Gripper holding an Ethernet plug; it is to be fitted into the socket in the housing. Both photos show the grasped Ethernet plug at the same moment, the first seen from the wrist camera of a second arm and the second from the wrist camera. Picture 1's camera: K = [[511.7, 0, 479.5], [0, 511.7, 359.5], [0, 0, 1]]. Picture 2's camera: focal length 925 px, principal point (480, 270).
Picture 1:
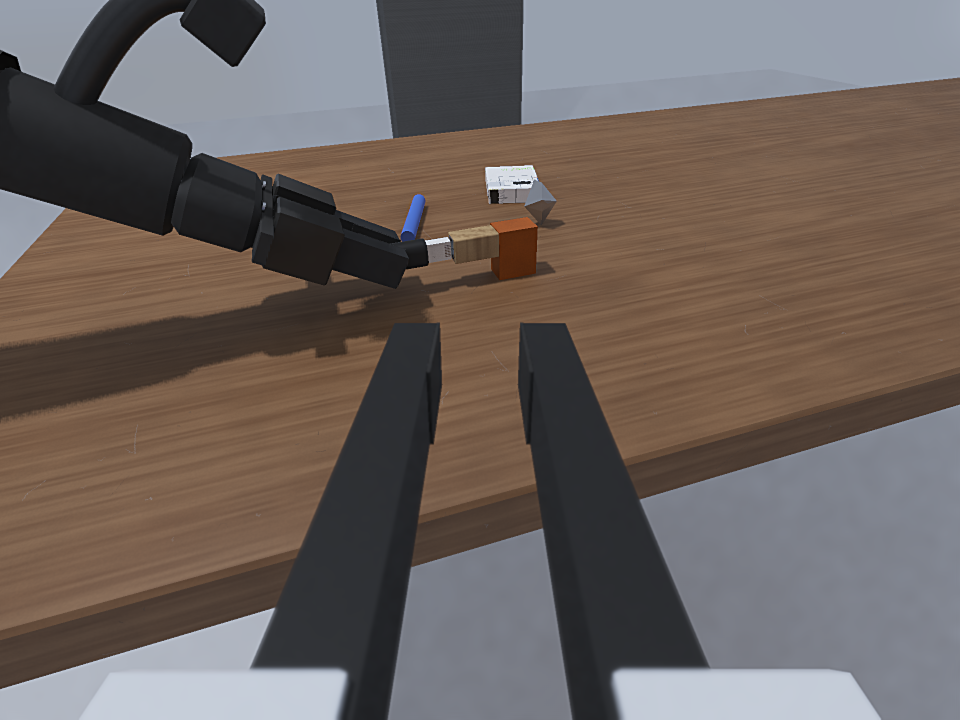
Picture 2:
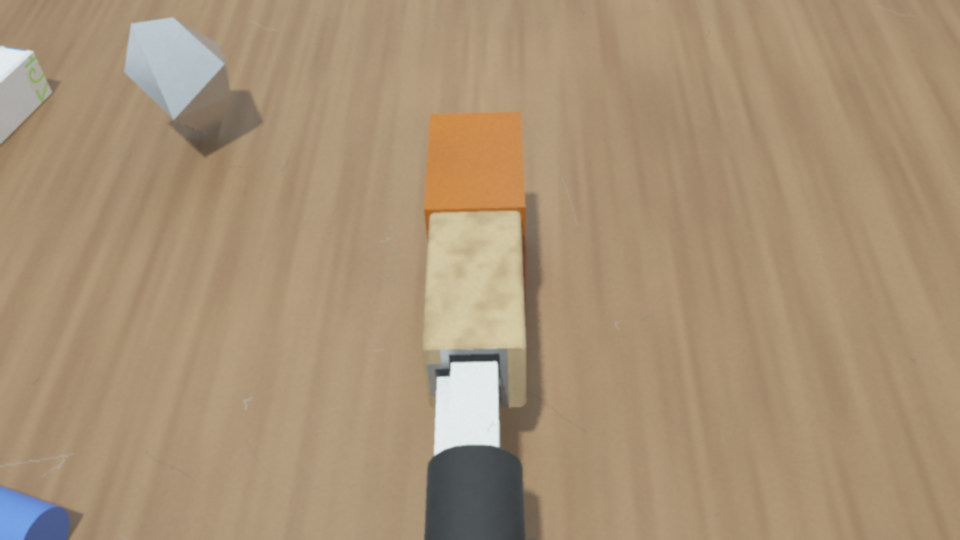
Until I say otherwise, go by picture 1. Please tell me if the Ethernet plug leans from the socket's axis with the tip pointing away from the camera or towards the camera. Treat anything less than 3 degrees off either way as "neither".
neither
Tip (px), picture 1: (449, 248)
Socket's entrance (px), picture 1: (451, 248)
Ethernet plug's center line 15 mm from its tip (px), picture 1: (425, 252)
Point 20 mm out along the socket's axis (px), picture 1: (419, 253)
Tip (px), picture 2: (475, 385)
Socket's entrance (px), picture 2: (475, 379)
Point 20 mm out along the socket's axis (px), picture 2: (475, 501)
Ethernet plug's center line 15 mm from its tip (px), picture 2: (475, 474)
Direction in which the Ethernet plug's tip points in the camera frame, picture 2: [0.00, -0.73, 0.68]
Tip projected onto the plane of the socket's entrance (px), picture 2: (475, 378)
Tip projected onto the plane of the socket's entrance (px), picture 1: (451, 247)
